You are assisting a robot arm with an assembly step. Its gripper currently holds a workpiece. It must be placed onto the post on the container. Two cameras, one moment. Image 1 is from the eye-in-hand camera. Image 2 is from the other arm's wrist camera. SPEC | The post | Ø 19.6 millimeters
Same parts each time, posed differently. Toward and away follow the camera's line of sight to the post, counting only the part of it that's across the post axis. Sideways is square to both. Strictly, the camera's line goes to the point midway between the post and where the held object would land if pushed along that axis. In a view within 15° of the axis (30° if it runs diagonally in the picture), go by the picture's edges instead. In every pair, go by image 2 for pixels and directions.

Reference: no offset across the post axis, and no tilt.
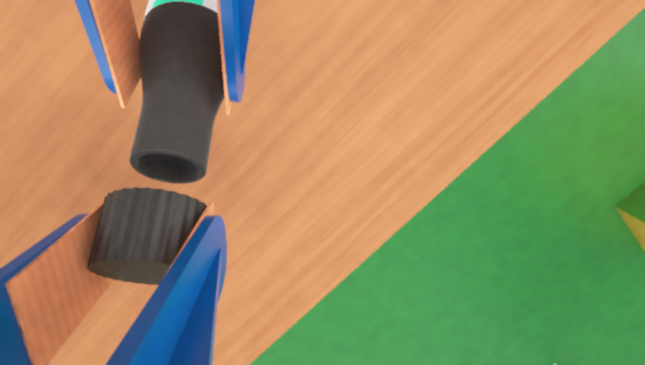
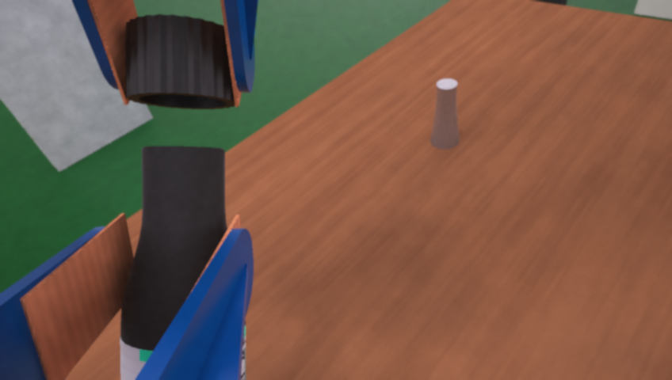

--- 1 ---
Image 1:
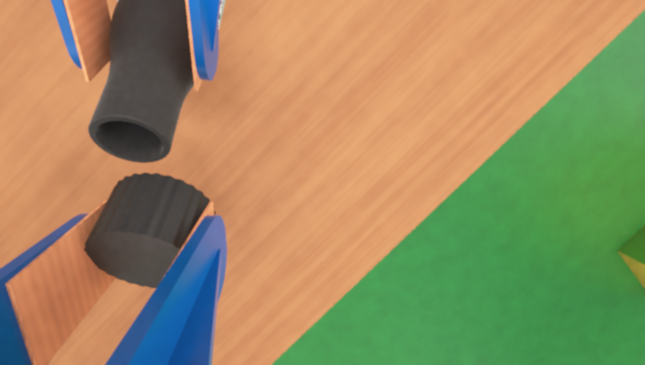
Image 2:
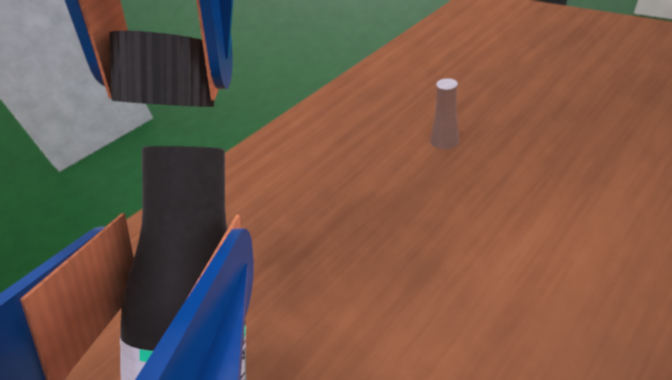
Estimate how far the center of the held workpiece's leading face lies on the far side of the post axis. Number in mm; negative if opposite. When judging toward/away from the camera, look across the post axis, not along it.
12.9

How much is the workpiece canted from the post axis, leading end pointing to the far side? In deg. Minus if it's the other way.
9

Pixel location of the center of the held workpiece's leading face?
[165, 103]

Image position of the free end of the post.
[184, 148]

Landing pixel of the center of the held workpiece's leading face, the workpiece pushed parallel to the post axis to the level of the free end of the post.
[165, 149]

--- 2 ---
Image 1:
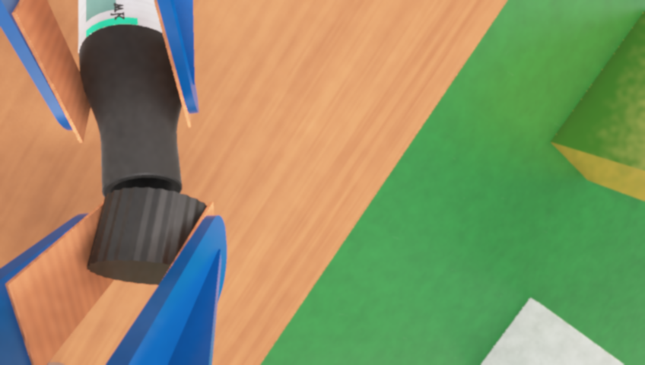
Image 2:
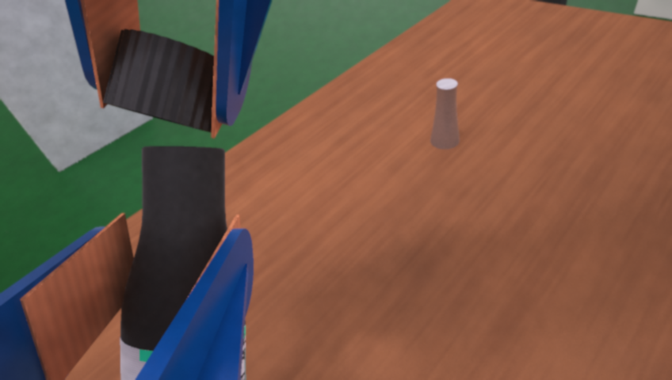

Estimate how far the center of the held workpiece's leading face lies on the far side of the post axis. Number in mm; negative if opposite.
-0.8

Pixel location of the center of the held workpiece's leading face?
[162, 119]

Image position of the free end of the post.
[184, 148]

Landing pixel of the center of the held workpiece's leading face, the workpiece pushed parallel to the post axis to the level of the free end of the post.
[162, 147]

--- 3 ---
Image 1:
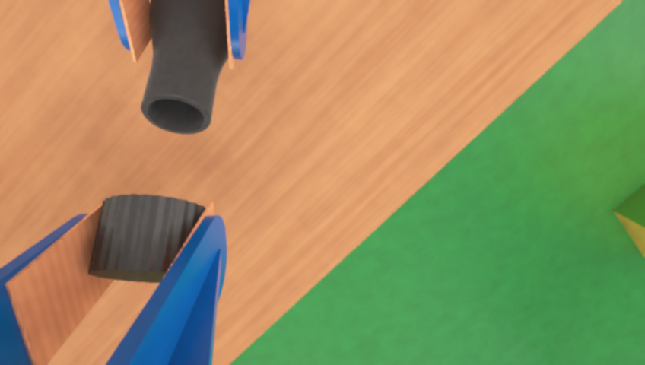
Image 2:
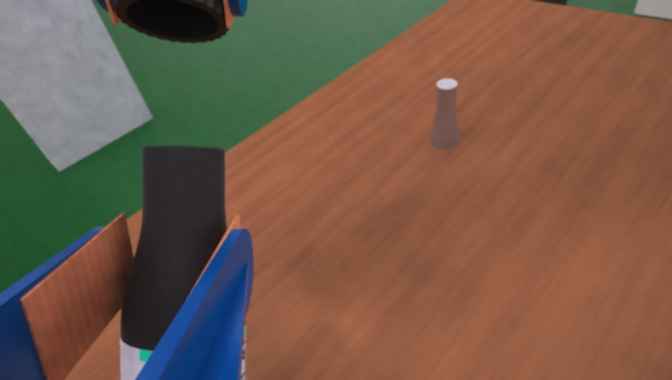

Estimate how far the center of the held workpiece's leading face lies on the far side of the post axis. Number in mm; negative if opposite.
-1.7

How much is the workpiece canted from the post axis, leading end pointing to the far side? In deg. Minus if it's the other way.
-7

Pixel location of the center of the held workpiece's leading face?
[173, 20]

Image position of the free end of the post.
[184, 148]

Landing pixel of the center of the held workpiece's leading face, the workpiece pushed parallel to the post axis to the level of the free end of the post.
[174, 147]
